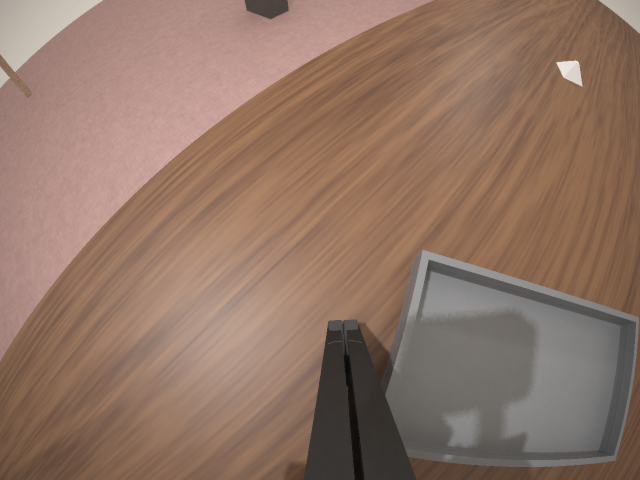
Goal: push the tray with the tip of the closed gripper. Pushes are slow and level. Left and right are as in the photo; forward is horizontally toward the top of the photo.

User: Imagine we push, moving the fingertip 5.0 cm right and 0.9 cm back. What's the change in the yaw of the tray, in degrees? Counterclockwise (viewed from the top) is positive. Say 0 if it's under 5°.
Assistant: 0
